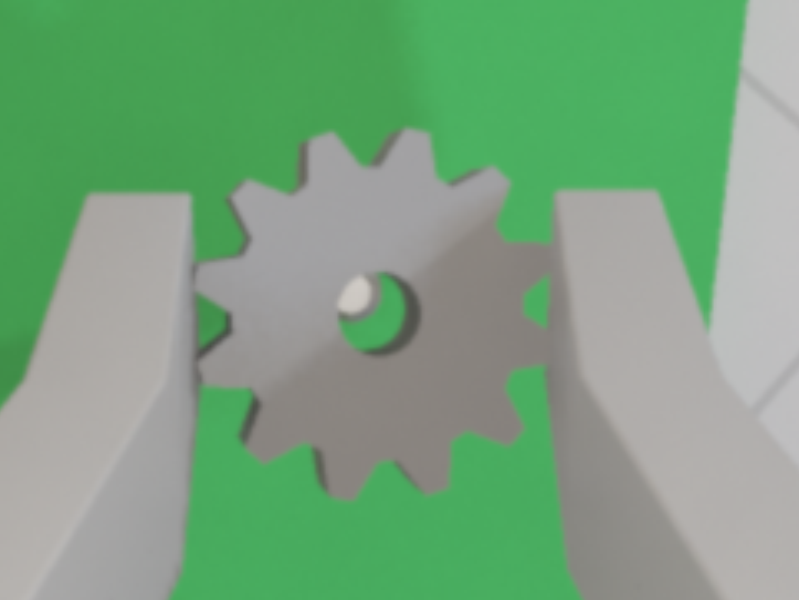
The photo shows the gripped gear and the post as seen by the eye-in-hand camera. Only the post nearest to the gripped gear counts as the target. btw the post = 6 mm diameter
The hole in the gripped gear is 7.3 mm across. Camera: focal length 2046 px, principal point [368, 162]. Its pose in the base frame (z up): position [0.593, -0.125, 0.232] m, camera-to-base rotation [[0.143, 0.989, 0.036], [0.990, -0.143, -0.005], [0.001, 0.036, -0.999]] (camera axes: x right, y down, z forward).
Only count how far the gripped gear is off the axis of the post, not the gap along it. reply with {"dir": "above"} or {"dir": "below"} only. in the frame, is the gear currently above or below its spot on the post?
{"dir": "below"}

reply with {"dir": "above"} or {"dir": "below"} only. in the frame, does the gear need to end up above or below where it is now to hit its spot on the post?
{"dir": "above"}

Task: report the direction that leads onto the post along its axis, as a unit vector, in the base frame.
[0.00, 0.00, -1.00]

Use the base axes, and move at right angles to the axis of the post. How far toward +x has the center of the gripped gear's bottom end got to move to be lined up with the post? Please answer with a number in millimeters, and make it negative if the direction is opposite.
-0.8

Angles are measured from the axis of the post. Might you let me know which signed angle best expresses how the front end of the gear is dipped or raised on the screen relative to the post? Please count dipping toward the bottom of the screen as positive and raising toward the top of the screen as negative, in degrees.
+4°

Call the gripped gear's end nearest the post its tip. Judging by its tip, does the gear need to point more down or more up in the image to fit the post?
up

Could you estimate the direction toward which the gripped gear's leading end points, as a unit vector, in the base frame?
[0.05, -0.14, -0.99]

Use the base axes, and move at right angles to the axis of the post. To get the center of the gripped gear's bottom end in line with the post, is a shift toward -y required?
yes

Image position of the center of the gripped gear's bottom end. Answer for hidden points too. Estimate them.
[364, 309]

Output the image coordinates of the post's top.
[350, 292]

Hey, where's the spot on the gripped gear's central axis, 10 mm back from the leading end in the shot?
[379, 313]

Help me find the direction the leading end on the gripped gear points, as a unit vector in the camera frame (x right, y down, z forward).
[-0.13, 0.03, 0.99]

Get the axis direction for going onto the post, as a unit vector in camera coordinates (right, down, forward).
[0.00, -0.04, 1.00]

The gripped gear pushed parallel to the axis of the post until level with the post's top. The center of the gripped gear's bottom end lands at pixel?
[364, 299]
